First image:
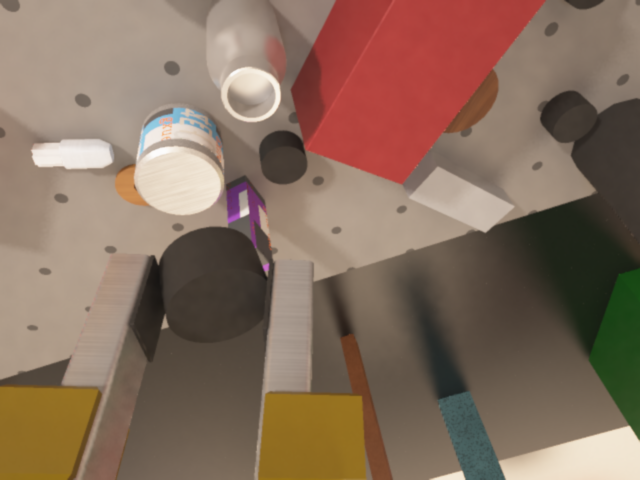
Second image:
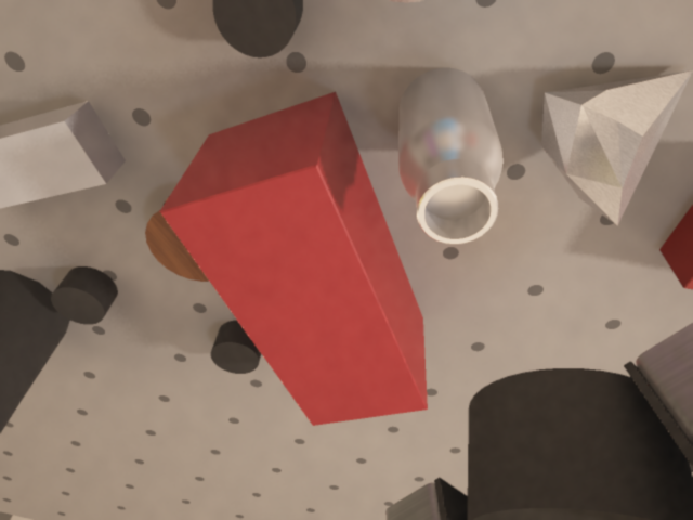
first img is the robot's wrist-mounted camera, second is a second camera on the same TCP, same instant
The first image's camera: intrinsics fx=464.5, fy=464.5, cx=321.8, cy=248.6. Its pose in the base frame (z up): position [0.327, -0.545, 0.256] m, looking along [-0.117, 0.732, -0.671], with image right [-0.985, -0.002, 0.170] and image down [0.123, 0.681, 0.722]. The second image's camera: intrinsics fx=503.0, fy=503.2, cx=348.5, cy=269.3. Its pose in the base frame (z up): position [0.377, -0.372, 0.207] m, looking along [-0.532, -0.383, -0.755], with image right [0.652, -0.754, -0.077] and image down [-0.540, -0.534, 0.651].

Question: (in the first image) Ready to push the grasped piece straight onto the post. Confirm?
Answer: Not yet. Tilt the grasped piece's back end 11 deg to the left and 4 deg away from the viewer, pivoting on its leading end. Shift the grasped piece 19 mm to the right and 9 mm toward the viewer. Then slide it straight on.
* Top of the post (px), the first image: (251, 96)
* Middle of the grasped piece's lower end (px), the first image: (209, 264)
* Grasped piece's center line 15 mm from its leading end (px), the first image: (219, 300)
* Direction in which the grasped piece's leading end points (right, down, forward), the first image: [-0.36, -0.65, 0.68]
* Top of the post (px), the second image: (457, 213)
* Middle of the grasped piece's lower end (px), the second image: (565, 413)
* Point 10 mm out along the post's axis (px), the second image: (460, 232)
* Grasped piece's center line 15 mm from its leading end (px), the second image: (576, 516)
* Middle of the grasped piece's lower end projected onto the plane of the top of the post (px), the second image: (491, 156)
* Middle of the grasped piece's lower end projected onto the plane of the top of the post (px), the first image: (207, 117)
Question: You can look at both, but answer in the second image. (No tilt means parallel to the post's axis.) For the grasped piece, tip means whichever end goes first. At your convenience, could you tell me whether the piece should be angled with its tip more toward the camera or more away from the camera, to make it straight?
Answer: Away
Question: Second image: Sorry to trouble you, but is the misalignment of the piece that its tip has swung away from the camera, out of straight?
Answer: No
